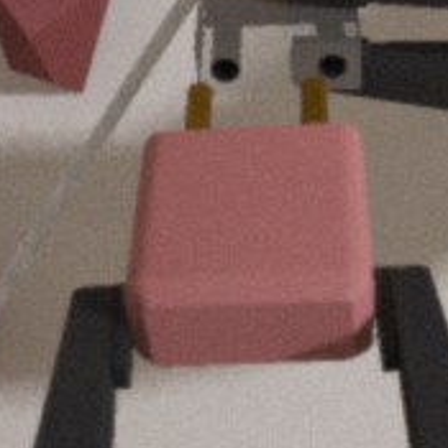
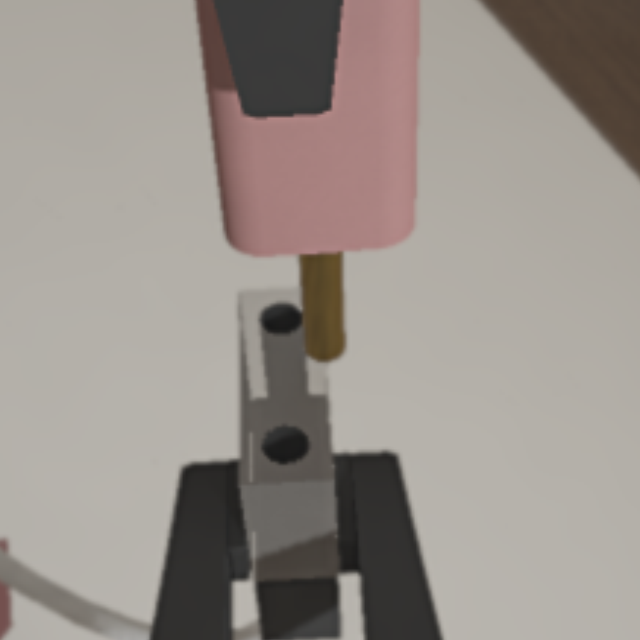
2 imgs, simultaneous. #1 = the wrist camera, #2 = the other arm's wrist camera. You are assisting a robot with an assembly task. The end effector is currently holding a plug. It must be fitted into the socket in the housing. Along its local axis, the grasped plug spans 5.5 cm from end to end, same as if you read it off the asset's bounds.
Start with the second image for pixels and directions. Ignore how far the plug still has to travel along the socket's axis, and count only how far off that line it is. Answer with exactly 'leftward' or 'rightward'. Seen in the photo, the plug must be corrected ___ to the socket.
leftward

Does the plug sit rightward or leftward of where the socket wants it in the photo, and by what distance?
Rightward, 5 mm

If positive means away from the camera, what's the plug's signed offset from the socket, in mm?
+3 mm
